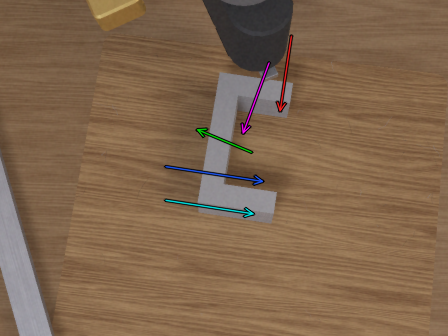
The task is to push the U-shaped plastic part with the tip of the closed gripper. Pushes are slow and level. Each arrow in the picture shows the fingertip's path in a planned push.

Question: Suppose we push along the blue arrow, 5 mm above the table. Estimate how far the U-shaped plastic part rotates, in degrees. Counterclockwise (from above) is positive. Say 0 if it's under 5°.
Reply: 41

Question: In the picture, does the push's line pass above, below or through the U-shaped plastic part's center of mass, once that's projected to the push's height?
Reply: Below it

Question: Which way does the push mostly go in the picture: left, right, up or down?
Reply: right
